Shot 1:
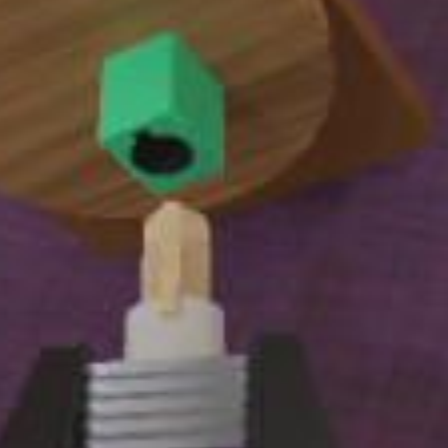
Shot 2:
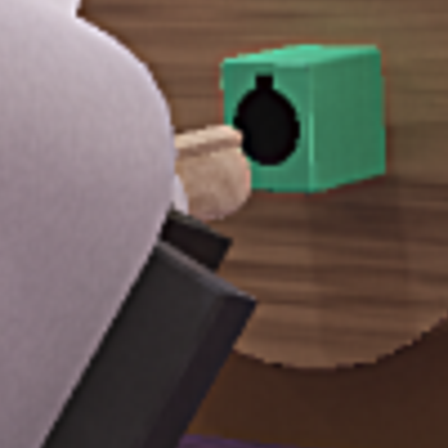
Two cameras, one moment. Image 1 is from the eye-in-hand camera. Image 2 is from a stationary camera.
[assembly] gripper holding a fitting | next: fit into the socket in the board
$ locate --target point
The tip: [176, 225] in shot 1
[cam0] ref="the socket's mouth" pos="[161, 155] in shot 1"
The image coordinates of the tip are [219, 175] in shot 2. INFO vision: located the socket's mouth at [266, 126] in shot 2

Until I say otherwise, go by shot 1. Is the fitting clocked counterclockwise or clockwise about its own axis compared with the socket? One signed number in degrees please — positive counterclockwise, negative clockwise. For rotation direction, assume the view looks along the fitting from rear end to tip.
-25
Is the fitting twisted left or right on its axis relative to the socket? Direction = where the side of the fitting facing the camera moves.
Right
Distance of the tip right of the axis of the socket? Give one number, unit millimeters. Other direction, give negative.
2
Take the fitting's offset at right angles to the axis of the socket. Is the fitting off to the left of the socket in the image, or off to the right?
It's off to the right.
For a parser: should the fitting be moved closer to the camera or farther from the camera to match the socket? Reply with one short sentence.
It should be moved closer to the camera.
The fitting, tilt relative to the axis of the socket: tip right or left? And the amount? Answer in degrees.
0 deg
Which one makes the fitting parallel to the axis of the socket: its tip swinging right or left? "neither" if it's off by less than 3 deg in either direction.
neither
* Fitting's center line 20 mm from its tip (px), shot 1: [174, 348]
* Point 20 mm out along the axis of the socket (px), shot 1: [158, 268]
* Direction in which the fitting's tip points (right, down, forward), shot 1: [-0.02, -0.72, 0.69]
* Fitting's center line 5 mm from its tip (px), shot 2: [194, 181]
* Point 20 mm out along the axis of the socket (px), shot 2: [167, 148]
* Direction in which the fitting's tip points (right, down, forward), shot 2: [0.51, -0.16, 0.84]
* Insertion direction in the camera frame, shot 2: [0.51, -0.16, 0.84]
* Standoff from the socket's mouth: 10 mm
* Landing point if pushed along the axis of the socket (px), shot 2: [267, 163]
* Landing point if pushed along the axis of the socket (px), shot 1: [177, 171]
